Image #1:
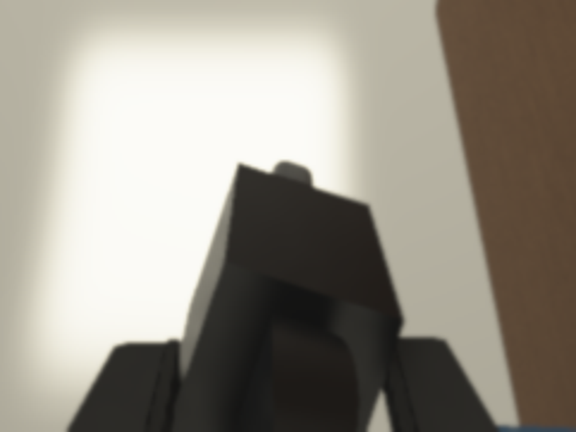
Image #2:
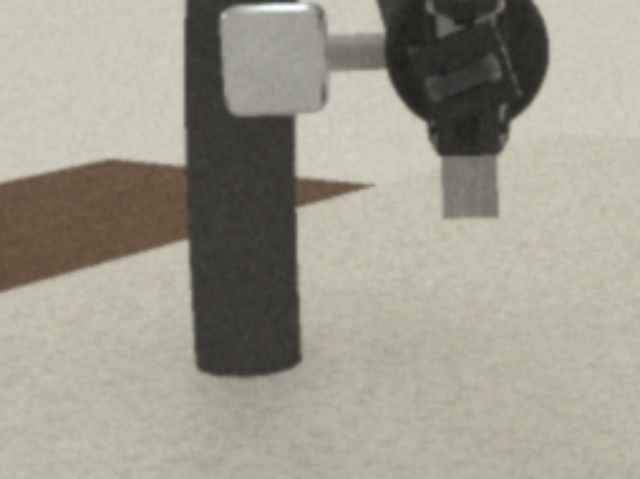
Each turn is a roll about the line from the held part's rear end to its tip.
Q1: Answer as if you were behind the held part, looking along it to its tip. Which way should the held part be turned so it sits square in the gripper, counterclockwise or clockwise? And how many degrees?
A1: 19 degrees counterclockwise
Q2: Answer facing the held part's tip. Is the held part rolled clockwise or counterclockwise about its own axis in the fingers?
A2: counterclockwise
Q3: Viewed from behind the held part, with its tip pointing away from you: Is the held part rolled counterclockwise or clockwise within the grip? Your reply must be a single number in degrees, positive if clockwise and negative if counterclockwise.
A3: 19
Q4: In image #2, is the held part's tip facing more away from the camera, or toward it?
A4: toward
